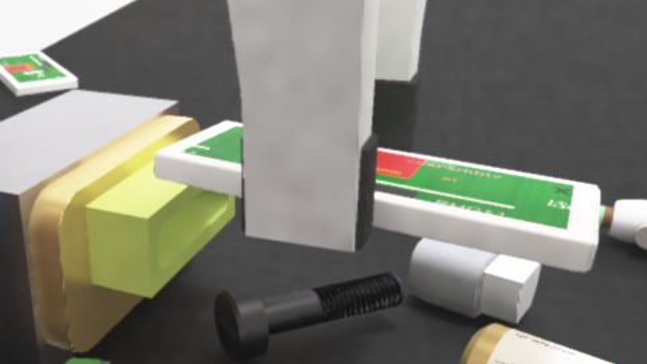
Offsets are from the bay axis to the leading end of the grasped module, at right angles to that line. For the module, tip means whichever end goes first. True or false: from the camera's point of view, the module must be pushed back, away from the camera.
True
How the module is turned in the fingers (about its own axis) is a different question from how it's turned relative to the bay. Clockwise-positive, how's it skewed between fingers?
+5°
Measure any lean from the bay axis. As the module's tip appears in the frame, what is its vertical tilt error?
Tip tilted up
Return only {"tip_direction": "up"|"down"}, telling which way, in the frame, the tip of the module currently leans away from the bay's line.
{"tip_direction": "up"}
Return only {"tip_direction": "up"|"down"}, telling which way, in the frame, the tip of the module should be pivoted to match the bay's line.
{"tip_direction": "down"}
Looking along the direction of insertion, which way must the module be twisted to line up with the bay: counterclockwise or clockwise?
counterclockwise
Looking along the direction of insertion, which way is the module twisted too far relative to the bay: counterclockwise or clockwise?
clockwise
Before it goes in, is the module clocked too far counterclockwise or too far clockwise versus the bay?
clockwise
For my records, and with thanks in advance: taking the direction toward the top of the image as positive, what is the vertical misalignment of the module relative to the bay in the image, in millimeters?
+17 mm
